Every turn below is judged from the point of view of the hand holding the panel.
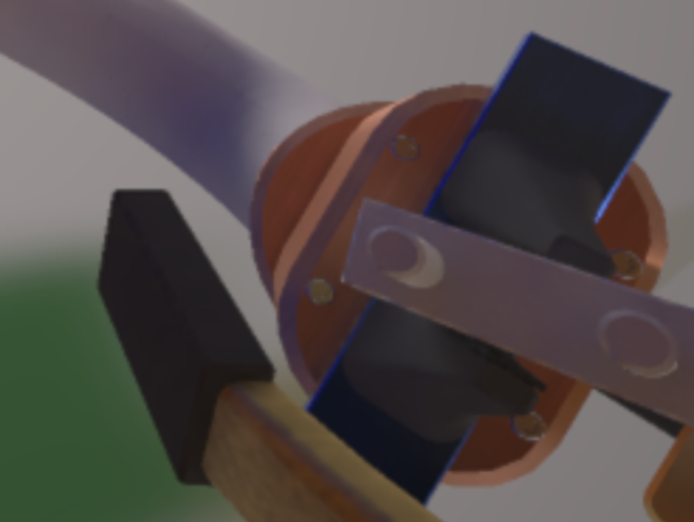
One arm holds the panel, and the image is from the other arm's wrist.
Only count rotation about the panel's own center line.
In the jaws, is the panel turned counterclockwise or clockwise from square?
Clockwise
